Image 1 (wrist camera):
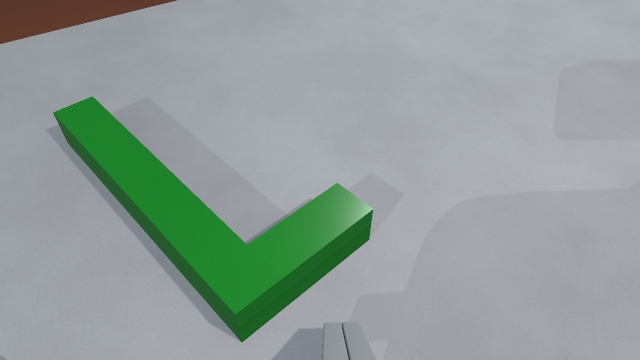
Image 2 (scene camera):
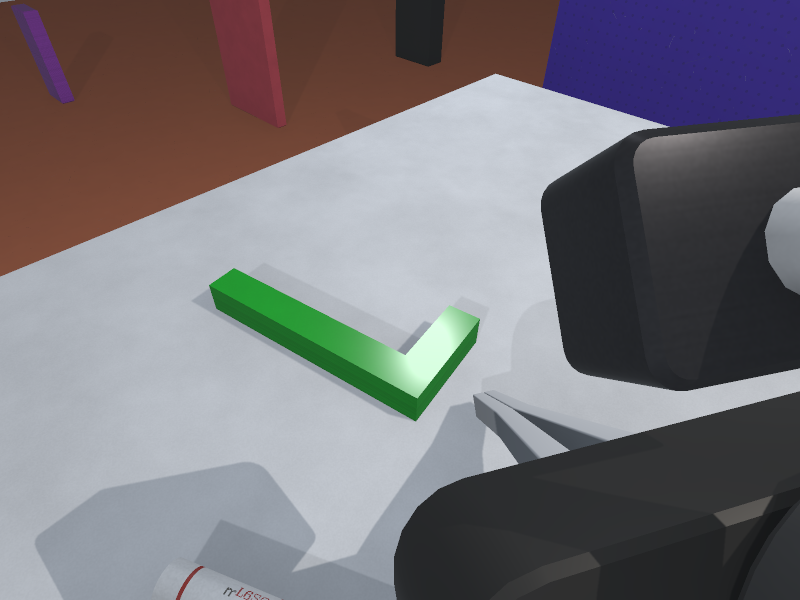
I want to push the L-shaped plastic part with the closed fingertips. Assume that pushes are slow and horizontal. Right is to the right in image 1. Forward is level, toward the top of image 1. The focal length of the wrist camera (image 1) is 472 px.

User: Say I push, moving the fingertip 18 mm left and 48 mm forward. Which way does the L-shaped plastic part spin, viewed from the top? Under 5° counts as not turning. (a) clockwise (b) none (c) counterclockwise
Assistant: c
